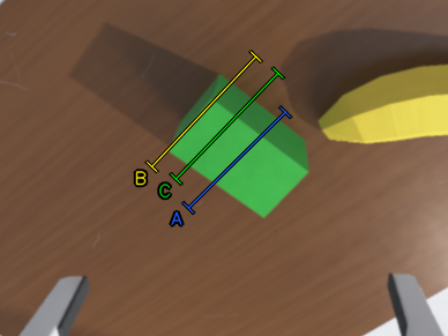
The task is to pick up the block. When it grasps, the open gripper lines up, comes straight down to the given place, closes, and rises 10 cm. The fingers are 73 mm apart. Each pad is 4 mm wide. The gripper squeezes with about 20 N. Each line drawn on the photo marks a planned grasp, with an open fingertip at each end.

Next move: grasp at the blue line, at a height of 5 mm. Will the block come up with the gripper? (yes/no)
yes
